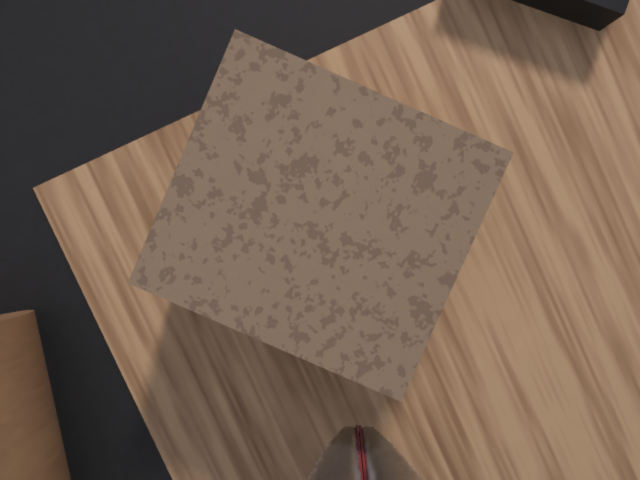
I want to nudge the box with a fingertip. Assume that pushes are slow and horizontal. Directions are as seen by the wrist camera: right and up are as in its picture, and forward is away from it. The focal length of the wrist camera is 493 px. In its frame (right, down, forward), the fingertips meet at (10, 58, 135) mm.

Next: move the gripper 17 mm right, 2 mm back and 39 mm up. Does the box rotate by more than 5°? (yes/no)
yes
